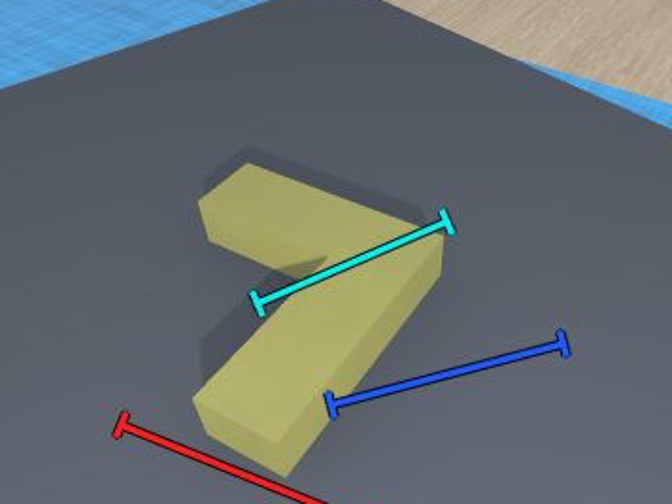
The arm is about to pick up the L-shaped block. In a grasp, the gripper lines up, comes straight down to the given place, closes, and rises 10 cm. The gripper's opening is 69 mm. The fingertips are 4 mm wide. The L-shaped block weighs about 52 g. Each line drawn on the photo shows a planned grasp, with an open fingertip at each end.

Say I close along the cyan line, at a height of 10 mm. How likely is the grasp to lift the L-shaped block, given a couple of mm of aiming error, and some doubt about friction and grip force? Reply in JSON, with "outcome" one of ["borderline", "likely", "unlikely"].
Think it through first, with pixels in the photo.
Open fingertips: [257, 303] and [446, 221]
Way in: clear.
The fingers overlap it by 6 mm from their tips.
Width at the pads: 33 mm
Once gripped, the pads press on it about 25° from head-on.
Weight: about 52 g
Center of mass: [315, 285], 16 mm horizontally from the middle of where it's gripped
The pads can hold that.
Answer: {"outcome": "likely"}
